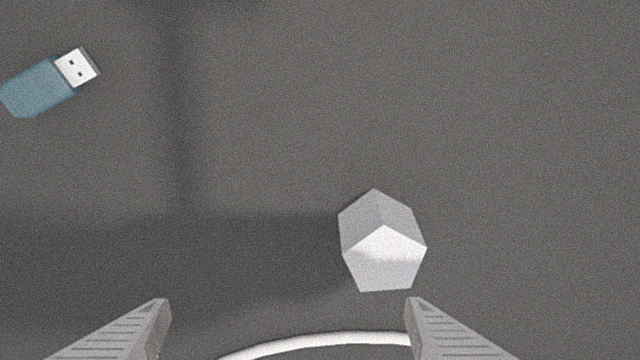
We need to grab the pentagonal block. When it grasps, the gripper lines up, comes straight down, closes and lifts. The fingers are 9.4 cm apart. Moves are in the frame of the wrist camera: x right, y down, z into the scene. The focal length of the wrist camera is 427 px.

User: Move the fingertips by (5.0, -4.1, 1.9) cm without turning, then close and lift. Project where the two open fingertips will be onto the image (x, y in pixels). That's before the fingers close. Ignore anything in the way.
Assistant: (298, 203) and (508, 203)

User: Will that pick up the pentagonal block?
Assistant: No

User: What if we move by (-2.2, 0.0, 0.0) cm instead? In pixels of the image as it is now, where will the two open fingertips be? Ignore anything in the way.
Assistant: (116, 308) and (351, 307)

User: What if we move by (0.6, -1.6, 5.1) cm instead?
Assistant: (216, 249) and (396, 248)

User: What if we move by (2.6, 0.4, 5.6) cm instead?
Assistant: (255, 284) and (431, 283)

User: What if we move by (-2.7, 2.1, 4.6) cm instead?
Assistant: (149, 323) and (334, 322)

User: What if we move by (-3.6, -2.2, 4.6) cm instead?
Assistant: (132, 238) and (317, 237)

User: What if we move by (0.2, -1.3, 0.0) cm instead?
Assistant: (175, 275) and (409, 274)

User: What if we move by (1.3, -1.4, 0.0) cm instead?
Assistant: (204, 273) and (437, 272)
